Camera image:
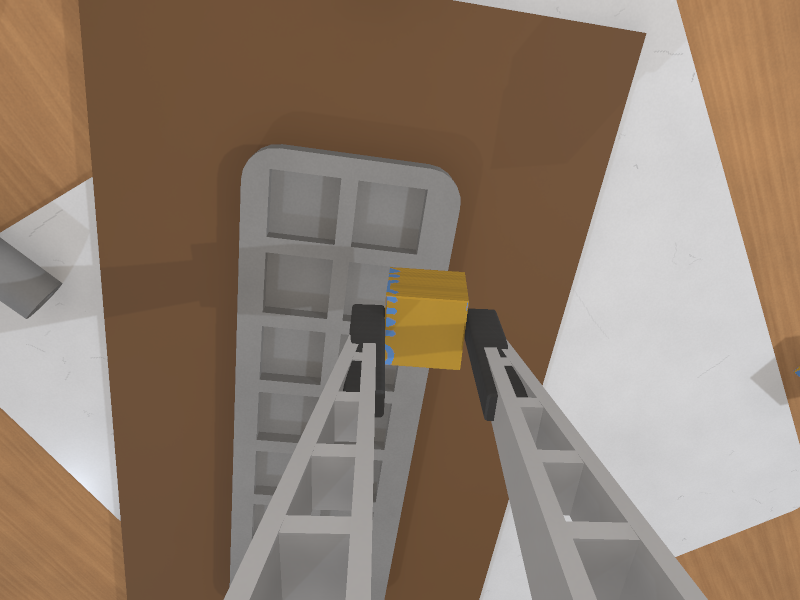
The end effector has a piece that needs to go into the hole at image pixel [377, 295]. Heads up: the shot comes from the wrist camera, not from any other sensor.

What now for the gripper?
Swing the piece's tail end 6° to the right, pivoting on its leading end. Roll it 5° clockwise, as seen from its tail end. Move the piece 15 mm to the left and 8 mm away from the viewer. Then slide it straight in.
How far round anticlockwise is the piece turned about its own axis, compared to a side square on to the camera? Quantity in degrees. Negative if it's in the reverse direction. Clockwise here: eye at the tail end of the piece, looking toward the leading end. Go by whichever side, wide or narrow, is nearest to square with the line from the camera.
-4
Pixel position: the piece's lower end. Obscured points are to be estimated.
(424,301)
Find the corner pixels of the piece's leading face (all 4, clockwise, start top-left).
(391,267), (463,272), (455,334), (388,329)
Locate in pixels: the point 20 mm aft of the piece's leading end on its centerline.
(424,334)
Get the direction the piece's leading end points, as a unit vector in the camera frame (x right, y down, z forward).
[0.04, -0.46, 0.89]
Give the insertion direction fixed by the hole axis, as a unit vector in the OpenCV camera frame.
[-0.05, -0.42, 0.91]
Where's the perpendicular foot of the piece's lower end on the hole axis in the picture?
(379,330)
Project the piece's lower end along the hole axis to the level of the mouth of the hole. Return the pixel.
(417,270)
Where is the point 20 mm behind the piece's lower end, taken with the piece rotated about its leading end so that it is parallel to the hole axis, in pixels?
(431,332)
